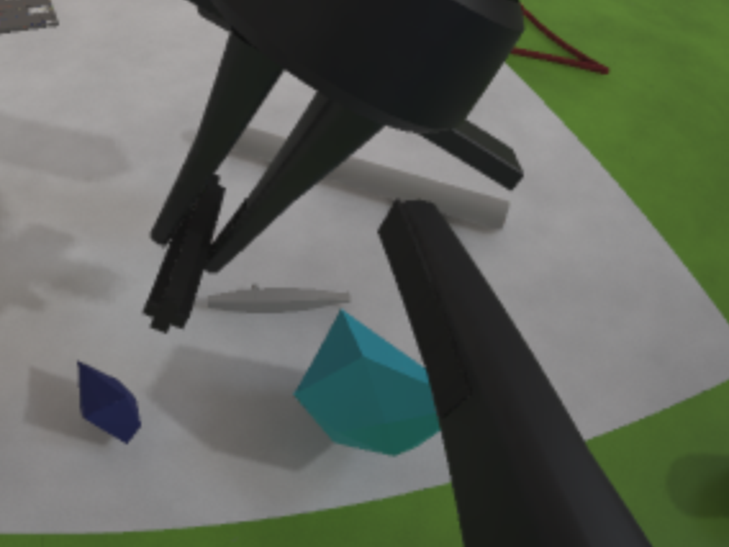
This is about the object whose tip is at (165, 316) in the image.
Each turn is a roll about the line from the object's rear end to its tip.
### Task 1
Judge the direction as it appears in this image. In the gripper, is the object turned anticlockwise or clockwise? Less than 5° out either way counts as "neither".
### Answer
Anticlockwise
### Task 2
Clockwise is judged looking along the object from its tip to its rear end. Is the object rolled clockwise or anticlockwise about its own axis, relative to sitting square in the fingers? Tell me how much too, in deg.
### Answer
Anticlockwise, 10°
